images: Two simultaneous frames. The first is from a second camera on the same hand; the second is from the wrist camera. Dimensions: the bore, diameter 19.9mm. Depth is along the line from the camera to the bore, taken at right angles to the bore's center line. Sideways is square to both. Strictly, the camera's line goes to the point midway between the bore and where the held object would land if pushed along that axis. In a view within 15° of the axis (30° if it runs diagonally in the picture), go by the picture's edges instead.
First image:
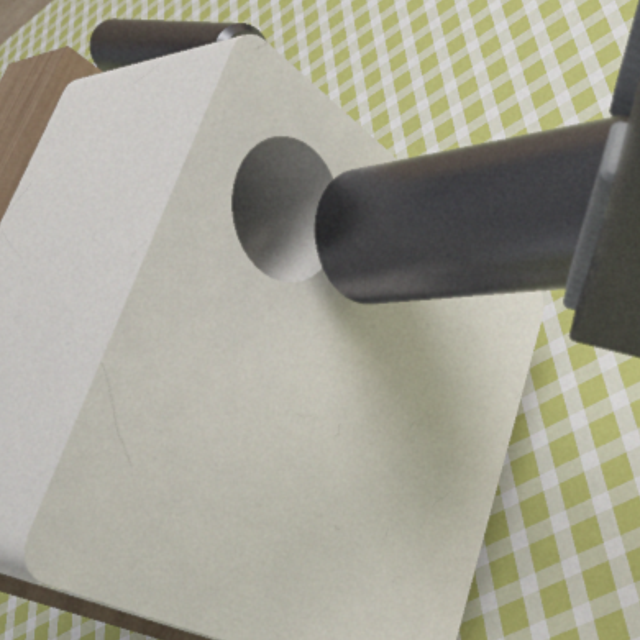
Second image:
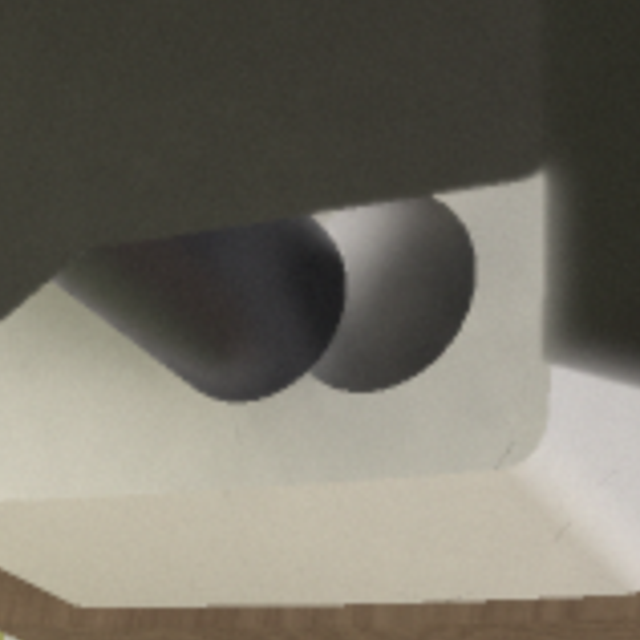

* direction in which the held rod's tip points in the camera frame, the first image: [-0.74, 0.05, 0.67]
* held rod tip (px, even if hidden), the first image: (355, 238)
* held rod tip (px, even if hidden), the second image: (262, 312)

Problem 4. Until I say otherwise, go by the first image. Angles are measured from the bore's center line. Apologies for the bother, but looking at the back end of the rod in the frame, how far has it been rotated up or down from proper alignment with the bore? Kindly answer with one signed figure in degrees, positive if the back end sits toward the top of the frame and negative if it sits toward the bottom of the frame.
+3°

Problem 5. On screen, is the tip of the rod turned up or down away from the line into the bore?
down
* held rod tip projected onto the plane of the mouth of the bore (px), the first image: (345, 238)
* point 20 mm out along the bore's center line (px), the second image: (277, 192)
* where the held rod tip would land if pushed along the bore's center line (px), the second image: (273, 321)

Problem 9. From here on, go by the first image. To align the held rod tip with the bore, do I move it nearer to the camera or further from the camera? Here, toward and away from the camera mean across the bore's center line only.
nearer
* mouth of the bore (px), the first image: (288, 209)
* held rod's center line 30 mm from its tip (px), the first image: (524, 214)
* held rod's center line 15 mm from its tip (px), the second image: (189, 246)
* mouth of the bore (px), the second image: (379, 289)

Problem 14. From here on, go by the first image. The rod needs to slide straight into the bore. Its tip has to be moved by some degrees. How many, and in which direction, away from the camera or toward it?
2 degrees, toward the camera.

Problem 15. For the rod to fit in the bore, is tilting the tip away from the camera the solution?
No
